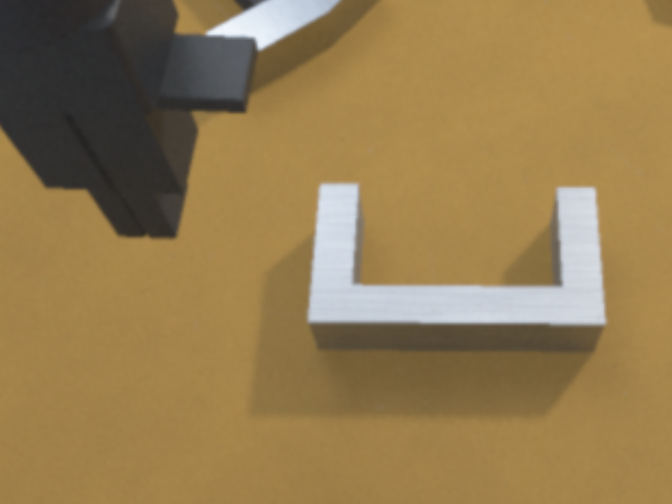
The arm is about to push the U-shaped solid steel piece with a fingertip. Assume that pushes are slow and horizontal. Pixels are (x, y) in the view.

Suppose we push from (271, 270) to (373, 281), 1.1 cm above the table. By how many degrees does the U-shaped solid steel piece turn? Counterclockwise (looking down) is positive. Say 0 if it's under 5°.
0
